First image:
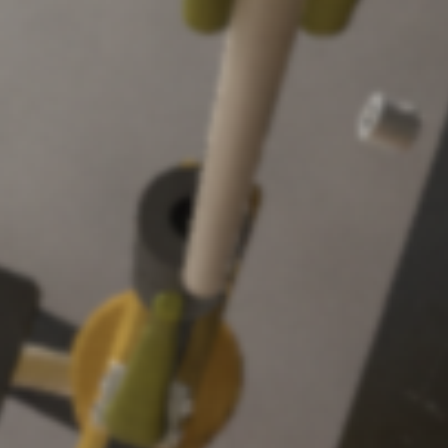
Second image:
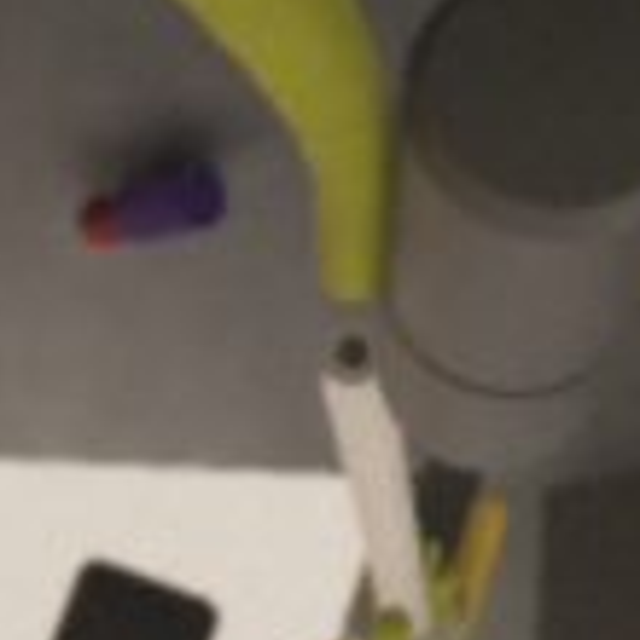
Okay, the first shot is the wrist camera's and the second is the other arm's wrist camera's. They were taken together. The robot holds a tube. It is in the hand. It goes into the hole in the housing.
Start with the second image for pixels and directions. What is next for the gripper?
Tilt the tube's tail end 6 degrees left, pivoting on its tip. Move the tube 13.0 mm right and 3.5 mm to the near side. Then slide it straight in.
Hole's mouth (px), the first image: (193, 217)
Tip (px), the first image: (205, 277)
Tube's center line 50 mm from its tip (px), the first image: (232, 161)
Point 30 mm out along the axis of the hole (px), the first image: (205, 168)
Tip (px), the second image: (353, 351)
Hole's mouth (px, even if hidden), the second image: (486, 366)
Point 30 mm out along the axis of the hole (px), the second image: (460, 463)
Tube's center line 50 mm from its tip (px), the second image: (383, 505)
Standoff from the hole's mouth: 10.2 mm
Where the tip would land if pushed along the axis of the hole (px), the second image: (355, 312)
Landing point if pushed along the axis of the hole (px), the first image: (201, 289)
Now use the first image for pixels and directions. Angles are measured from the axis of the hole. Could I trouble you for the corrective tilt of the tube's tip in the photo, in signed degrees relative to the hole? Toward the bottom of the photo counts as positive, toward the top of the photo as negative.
-6°
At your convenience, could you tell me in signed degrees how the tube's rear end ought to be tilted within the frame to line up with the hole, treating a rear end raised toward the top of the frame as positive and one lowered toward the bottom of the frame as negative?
-6°
